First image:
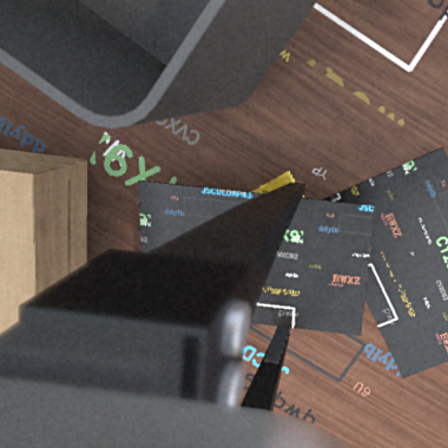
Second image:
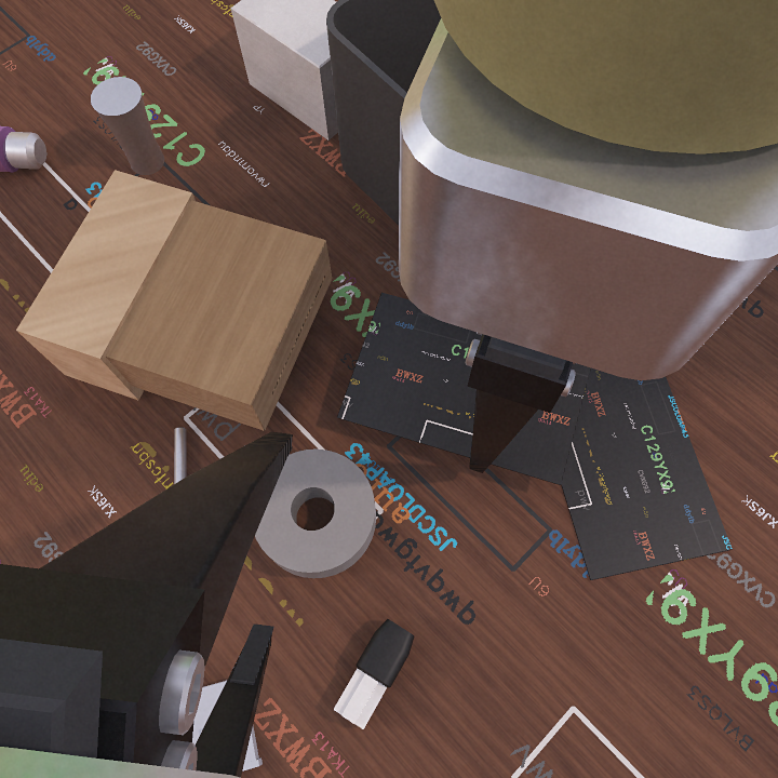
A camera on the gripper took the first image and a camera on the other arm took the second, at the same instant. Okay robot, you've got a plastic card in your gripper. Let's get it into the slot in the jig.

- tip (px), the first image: (141, 247)
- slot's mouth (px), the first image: (69, 251)
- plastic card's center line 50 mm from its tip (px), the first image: (272, 262)
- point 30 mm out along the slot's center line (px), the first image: (150, 261)
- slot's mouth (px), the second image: (299, 333)
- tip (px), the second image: (359, 353)
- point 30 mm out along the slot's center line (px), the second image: (372, 356)
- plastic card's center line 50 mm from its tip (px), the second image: (484, 389)
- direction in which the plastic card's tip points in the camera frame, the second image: [-0.95, -0.28, 0.15]
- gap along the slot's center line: 23.6 mm
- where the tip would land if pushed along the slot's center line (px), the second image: (303, 335)
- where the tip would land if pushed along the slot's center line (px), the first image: (79, 240)

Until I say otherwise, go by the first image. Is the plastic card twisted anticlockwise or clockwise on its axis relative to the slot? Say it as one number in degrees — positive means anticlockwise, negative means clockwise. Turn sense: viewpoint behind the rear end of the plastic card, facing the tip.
5

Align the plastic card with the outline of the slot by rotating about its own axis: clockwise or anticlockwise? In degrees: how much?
clockwise, 5 deg

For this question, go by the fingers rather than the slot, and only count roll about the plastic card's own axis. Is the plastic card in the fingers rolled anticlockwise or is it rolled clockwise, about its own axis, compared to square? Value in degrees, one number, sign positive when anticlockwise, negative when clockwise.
5

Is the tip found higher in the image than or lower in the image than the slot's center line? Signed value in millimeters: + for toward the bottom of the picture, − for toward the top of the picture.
-4.6

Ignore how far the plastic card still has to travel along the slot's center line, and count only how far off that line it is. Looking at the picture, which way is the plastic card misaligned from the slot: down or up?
Up

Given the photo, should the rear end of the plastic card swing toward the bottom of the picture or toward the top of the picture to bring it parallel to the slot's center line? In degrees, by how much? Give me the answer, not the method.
down, 1 deg

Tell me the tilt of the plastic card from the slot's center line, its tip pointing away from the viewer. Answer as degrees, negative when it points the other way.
2

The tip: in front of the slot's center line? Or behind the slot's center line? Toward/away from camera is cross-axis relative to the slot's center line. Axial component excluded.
behind

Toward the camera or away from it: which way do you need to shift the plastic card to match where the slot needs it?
Toward
